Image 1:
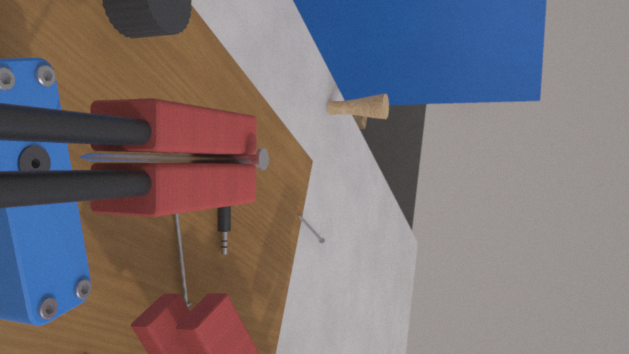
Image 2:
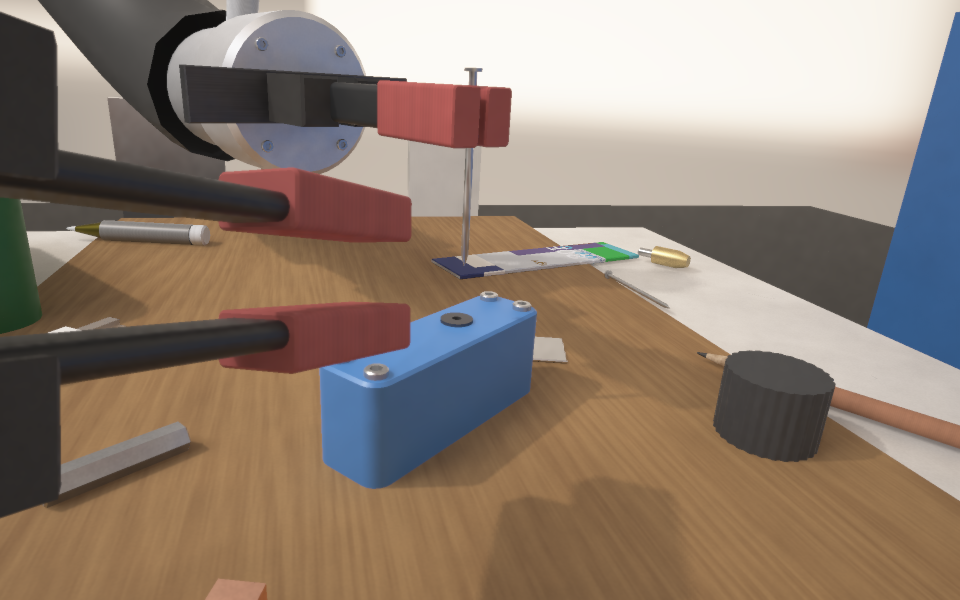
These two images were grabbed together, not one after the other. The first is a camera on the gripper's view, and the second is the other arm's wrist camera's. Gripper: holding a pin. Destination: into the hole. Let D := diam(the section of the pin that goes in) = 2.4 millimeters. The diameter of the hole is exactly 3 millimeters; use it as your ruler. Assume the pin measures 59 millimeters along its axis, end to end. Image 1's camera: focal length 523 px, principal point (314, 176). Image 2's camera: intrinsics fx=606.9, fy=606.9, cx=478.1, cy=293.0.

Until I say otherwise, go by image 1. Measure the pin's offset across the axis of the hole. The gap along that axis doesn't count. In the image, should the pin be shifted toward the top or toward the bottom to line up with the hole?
Toward the bottom
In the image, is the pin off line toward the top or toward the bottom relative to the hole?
Toward the top
